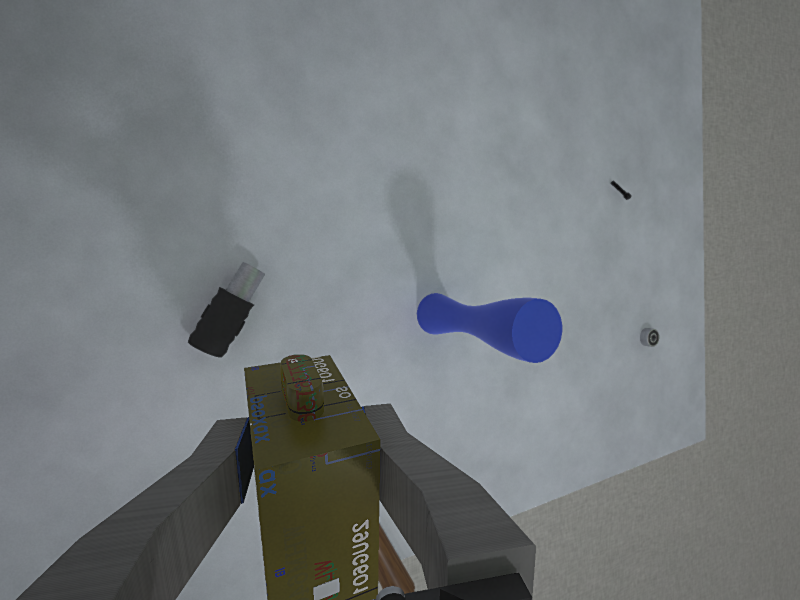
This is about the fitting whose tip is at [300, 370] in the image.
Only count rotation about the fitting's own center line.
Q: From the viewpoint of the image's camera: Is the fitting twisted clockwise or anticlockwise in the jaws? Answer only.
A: anticlockwise

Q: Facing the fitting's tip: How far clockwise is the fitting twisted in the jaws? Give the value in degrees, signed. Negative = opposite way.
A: -12.9

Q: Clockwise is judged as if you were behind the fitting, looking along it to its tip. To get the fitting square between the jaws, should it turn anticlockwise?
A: yes
